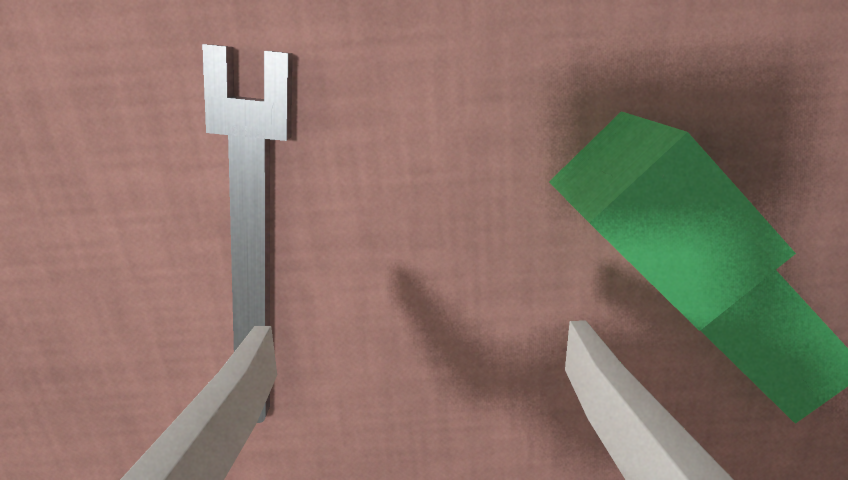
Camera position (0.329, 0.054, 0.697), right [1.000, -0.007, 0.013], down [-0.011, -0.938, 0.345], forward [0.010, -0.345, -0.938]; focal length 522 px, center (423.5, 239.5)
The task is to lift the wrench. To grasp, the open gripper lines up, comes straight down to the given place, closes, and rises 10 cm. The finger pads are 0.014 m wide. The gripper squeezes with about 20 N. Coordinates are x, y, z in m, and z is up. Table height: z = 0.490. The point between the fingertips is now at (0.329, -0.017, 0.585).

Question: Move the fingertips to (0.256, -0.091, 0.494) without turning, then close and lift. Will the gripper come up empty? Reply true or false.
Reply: false
